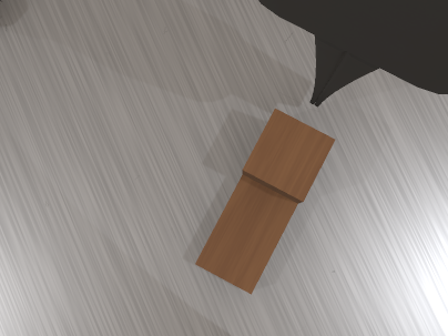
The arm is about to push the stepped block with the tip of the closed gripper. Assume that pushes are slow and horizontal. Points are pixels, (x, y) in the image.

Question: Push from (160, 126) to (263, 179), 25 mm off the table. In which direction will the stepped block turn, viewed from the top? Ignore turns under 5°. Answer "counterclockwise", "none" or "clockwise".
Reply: none

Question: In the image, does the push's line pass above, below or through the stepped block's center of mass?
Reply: Through it

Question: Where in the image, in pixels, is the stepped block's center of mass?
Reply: (271, 186)

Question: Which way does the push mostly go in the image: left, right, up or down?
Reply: right
